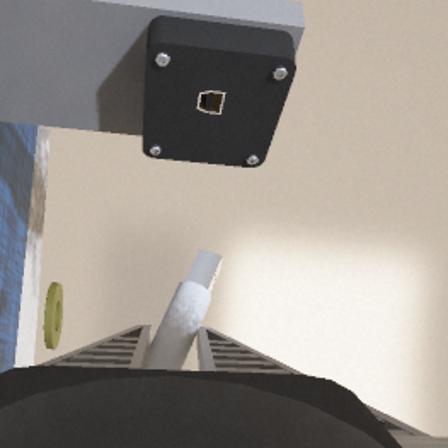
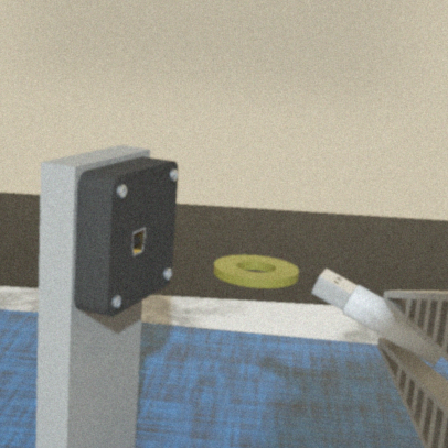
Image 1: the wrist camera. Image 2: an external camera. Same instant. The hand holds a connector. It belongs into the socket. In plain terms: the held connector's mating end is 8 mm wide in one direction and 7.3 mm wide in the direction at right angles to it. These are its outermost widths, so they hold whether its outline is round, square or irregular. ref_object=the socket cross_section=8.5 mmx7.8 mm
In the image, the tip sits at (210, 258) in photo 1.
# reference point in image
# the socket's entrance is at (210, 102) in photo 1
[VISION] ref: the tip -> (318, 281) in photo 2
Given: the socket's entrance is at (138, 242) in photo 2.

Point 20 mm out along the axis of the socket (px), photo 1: (210, 143)
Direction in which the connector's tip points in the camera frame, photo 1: [0.37, -0.83, 0.42]
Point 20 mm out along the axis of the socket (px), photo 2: (188, 251)
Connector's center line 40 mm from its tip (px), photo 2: (426, 342)
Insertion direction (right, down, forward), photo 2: [-0.92, -0.17, 0.36]
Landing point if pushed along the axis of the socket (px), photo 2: (132, 246)
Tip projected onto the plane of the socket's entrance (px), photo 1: (210, 92)
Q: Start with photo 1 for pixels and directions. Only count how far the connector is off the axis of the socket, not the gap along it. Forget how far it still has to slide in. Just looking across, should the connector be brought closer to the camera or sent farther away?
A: farther away
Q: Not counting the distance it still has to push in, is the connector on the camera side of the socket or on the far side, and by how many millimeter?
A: On the camera side, 4.3 mm.
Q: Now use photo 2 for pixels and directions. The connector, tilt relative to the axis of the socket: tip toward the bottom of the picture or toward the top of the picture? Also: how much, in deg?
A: Up, 19°
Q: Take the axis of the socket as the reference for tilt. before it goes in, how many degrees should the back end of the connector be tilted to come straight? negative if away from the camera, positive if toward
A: +7°
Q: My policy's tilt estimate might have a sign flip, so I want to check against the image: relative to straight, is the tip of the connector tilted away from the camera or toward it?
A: The tip is tilted toward the camera.
